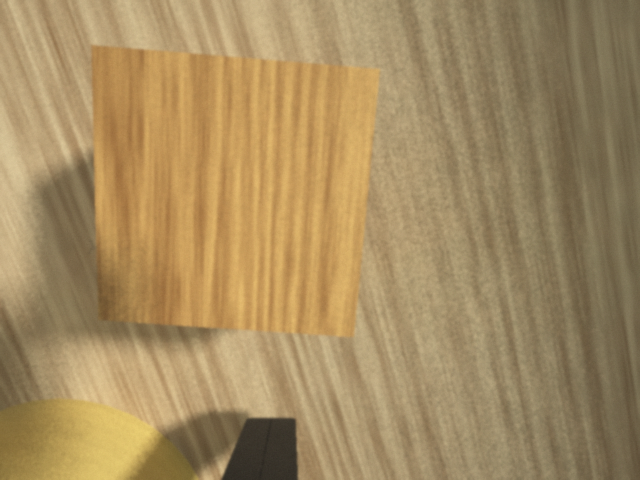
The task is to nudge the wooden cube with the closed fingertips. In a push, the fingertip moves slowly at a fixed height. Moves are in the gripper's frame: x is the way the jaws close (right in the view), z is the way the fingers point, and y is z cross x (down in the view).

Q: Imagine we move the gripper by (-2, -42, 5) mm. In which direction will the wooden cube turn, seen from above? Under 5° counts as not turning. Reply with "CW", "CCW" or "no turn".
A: no turn
